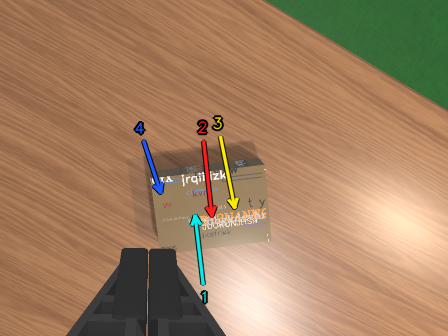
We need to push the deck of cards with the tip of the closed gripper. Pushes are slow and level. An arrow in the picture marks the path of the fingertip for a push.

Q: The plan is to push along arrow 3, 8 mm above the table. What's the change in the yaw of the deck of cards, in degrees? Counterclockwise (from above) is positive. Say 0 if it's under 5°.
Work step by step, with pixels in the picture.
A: The push goes from [220, 137] to [234, 207].
In the picture, it goes mostly down.
The center of mass is at [210, 205].
The push's line passes right of the center of mass.
Pushing down, right of the center of mass, turns it clockwise.
Answer: -32
